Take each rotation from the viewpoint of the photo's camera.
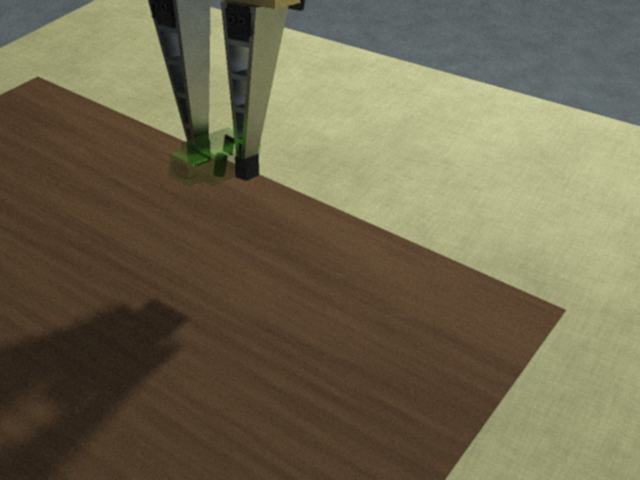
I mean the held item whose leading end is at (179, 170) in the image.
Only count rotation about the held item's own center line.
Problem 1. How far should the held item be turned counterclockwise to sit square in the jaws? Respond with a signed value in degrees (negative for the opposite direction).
10
